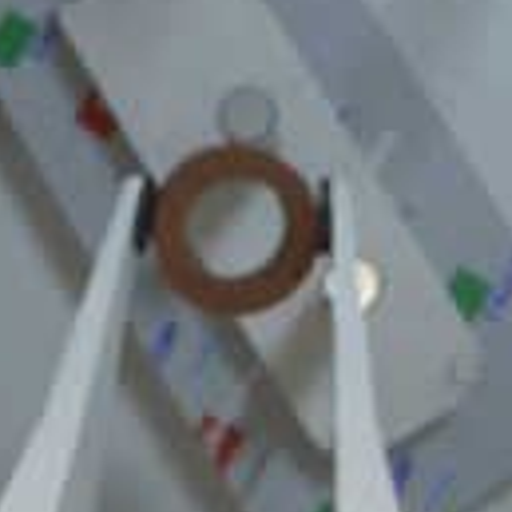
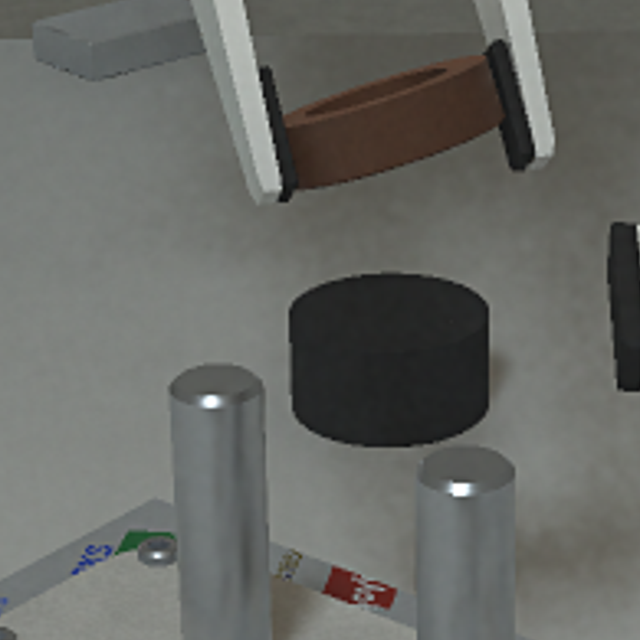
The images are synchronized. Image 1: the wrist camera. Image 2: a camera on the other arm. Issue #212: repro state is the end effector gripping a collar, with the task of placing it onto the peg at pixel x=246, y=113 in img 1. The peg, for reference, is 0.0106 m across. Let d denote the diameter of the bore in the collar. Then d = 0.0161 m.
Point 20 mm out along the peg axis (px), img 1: x=240, y=89
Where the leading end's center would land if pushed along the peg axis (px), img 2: x=399, y=379
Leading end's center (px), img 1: x=231, y=224
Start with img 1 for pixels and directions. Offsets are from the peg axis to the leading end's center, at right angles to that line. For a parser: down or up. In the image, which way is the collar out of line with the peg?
down
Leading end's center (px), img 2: x=396, y=153
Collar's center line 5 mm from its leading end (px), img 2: x=382, y=109
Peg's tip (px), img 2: x=465, y=464
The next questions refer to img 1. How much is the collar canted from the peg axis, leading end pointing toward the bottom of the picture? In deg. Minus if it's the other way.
-17
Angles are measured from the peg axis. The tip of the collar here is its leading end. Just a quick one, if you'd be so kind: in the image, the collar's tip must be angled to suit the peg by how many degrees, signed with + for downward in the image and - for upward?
+17°
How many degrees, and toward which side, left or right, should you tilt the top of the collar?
12 degrees, left
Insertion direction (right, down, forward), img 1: [-0.02, 0.10, 0.99]
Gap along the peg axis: 27 mm
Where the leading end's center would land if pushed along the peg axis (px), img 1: x=241, y=240
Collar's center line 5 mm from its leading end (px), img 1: x=236, y=231
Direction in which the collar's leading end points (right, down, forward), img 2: [0.30, 0.93, 0.19]
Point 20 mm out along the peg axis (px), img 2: x=465, y=288
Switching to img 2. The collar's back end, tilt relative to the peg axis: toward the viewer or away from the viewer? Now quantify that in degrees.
Away, 12°
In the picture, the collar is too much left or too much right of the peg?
Too much left
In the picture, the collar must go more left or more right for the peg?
More right
